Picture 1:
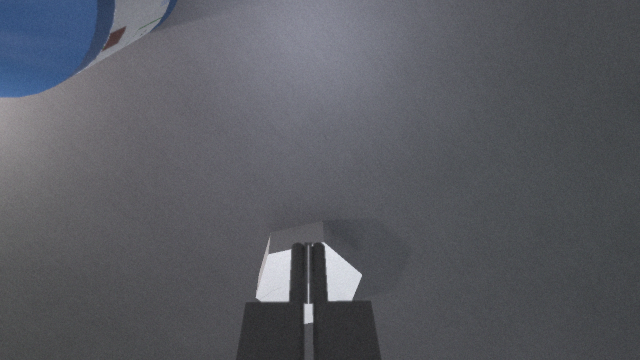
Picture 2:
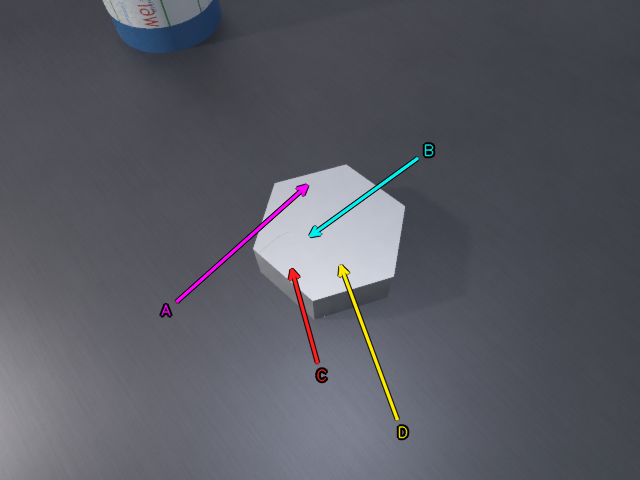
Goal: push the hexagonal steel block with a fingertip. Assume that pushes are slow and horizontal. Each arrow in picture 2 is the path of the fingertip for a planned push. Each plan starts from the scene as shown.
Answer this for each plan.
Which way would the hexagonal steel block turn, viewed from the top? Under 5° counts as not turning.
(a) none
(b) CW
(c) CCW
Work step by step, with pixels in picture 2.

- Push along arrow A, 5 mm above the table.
Center of mass: (330, 240)
Path: (177, 301) to (306, 186)
Looking along the push, its line passes 27 mm left of the center of mass.
Pushing on the left turns it clockwise.
Answer: b

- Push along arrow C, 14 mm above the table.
Center of mass: (330, 240)
Path: (317, 362) to (292, 270)
Looking along the push, its line passes 18 mm left of the center of mass.
Pushing on the left turns it clockwise.
Answer: b
